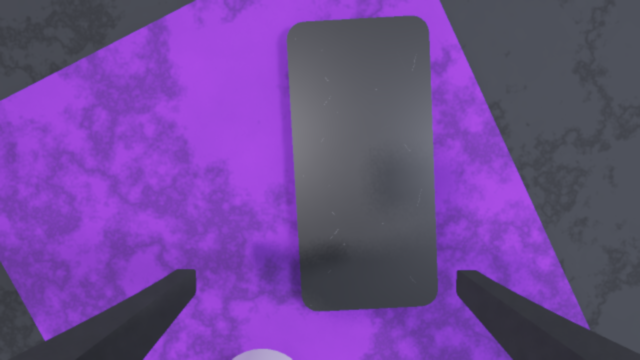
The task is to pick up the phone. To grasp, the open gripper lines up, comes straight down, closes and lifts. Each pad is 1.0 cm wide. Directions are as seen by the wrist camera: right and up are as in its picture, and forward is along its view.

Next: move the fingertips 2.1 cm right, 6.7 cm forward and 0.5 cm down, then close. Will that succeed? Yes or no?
No
